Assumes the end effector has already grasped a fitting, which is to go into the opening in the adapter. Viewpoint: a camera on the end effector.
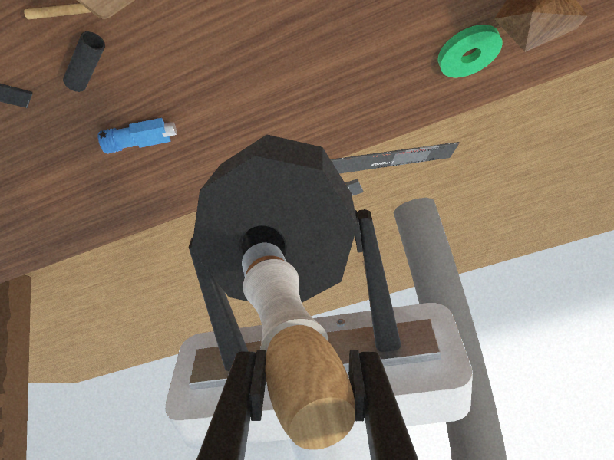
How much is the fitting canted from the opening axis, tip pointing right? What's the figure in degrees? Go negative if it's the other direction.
-16

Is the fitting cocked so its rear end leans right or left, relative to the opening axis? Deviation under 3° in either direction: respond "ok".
right

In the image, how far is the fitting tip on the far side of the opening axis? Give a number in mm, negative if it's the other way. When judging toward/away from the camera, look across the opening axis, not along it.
+3

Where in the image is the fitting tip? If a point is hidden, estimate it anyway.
(262, 261)

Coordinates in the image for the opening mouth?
(262, 246)

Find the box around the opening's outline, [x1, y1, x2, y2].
[241, 226, 284, 266]

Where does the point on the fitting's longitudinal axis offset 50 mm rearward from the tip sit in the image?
(292, 340)

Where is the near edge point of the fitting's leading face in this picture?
(267, 242)

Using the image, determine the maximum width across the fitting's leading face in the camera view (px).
41 px

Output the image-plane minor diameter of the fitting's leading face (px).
35 px

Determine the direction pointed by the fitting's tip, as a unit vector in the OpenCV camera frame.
[-0.25, -0.40, 0.88]

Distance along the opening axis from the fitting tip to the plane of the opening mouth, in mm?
7 mm

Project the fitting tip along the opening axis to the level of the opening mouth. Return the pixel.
(264, 253)

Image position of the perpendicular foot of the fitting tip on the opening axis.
(260, 254)

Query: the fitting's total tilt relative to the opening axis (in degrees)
17°
